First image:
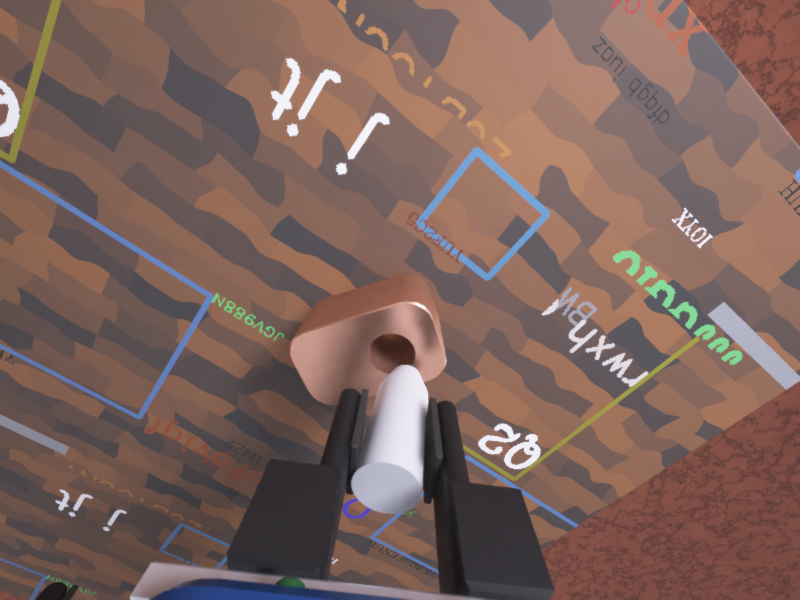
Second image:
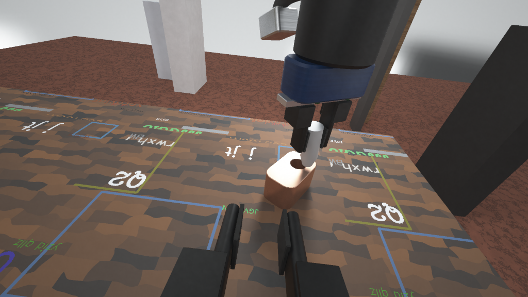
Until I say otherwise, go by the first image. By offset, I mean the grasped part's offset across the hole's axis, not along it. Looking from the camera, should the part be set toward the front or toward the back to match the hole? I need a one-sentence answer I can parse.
It should be set toward the front.

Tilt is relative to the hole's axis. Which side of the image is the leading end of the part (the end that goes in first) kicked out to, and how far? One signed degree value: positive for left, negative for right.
-5.5°

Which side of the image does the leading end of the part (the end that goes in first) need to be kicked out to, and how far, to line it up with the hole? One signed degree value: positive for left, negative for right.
5.5°

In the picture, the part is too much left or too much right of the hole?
Too much right
